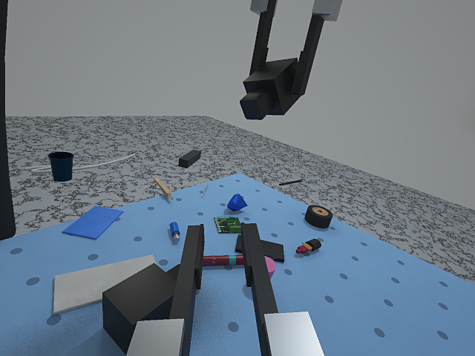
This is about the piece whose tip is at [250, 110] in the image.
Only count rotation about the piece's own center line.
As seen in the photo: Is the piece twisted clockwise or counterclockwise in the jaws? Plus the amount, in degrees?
Counterclockwise, 15°

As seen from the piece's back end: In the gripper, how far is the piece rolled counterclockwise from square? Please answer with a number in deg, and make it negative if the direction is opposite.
-15

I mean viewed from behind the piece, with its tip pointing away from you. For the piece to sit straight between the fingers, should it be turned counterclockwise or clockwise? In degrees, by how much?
Counterclockwise, 15°

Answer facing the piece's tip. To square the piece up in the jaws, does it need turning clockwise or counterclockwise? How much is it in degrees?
Clockwise, 15°
